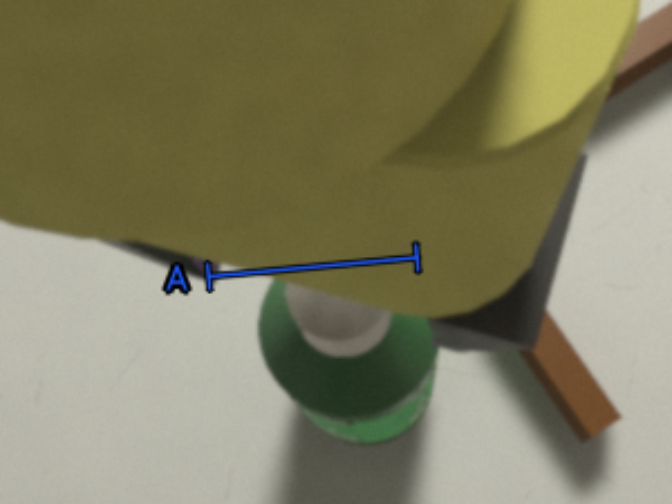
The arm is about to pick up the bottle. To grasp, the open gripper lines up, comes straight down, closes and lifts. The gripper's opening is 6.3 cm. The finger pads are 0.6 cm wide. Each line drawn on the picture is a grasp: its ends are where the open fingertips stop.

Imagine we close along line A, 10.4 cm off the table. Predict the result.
It slips out as the fingers close.
